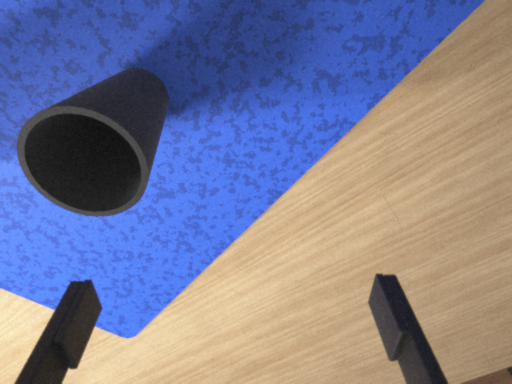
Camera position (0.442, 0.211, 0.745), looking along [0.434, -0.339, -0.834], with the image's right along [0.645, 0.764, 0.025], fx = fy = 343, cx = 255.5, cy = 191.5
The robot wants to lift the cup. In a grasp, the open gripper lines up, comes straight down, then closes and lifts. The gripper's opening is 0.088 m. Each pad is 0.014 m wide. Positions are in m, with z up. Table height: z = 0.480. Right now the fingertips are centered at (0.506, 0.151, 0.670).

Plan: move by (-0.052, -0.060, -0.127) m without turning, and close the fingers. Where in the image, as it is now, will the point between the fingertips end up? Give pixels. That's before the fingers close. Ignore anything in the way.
(112, 131)

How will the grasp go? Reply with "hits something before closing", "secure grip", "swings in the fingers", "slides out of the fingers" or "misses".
secure grip

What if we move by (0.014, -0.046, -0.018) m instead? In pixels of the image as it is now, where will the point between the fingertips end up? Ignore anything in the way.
(178, 321)

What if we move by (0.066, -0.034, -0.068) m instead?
(270, 282)
